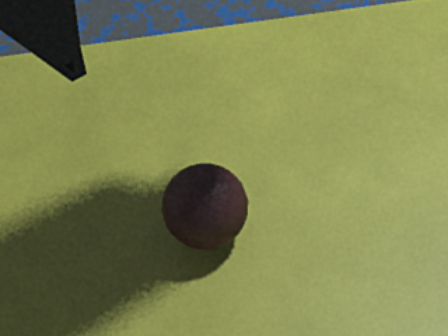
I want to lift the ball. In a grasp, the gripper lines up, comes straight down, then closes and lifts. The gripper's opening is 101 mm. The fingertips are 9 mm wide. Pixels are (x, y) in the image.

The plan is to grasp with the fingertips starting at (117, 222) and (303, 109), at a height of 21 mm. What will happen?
A finger catches its edge, and pushes it aside.
